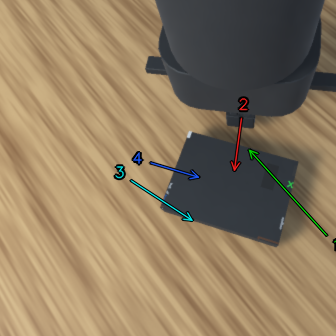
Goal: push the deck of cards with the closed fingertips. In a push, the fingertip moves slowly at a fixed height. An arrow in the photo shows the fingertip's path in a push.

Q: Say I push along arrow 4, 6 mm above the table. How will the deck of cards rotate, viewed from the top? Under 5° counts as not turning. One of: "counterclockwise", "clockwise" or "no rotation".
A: no rotation
